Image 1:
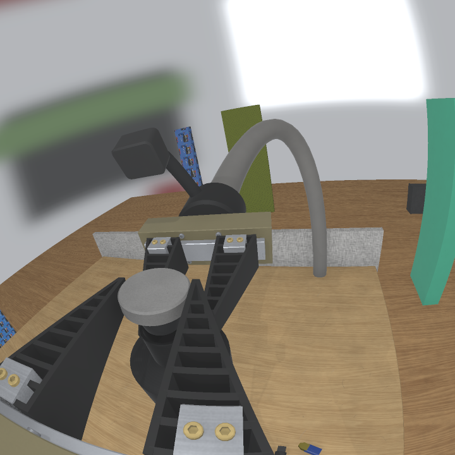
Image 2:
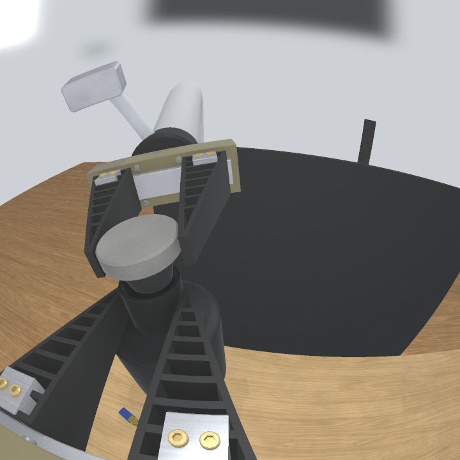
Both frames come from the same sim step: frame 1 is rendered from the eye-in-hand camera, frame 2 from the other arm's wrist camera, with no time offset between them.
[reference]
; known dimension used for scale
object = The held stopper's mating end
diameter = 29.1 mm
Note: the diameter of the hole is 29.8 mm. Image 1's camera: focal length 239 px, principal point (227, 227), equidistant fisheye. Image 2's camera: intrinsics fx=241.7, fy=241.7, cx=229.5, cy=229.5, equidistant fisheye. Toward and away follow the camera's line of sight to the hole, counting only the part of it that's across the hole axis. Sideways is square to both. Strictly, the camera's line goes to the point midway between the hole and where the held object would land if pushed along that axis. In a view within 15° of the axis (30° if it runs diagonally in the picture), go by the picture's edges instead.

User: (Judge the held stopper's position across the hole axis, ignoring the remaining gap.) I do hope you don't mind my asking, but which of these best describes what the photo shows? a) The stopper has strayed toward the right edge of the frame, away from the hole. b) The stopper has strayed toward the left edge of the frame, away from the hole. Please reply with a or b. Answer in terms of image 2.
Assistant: a
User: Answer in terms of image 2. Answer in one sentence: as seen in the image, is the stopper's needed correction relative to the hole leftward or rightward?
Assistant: Its needed correction is leftward.
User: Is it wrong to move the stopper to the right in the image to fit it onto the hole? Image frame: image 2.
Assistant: Yes
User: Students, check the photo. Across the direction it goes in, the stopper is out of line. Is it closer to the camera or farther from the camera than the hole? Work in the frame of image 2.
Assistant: Closer
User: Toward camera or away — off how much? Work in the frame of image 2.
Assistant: 1.3 mm toward the camera.
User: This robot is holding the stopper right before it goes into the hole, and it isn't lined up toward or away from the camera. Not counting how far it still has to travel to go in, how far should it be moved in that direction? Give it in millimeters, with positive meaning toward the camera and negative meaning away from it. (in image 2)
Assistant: -1.3 mm
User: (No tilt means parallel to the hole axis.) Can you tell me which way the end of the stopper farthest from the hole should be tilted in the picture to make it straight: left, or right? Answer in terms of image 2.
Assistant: Right
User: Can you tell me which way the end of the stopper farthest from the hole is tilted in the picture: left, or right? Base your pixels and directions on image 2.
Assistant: Left
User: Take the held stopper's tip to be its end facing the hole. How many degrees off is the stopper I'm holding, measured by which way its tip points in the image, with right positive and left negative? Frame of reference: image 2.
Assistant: 5°
